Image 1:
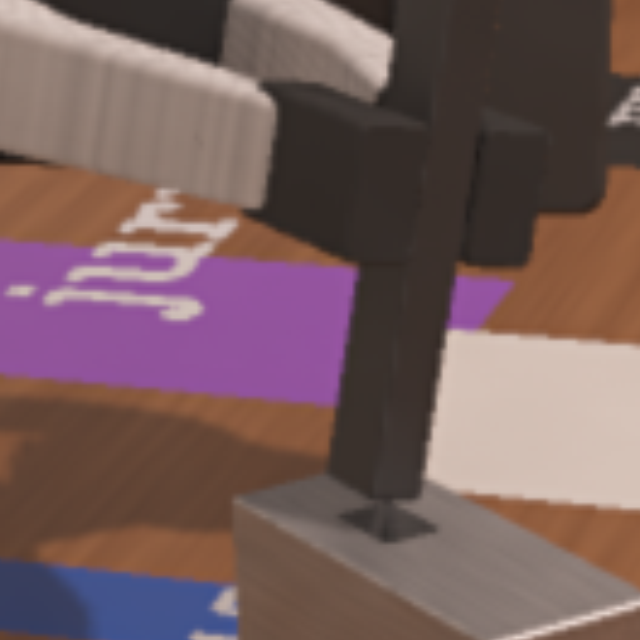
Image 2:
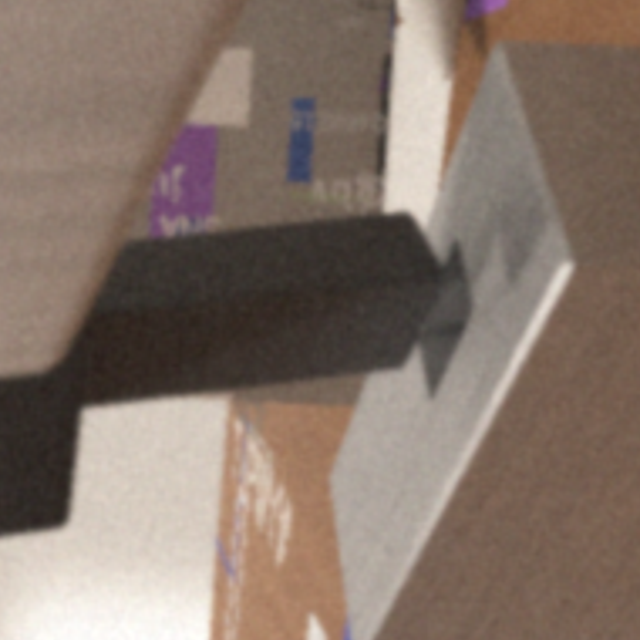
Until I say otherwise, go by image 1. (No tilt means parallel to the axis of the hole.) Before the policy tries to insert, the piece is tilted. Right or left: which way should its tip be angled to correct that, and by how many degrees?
Right, 10 degrees
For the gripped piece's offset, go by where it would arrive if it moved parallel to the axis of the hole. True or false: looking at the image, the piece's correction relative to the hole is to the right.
True
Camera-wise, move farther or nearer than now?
Nearer
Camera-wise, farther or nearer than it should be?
Farther
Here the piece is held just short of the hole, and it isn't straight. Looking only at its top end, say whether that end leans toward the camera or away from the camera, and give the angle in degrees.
Away from the camera, 8°
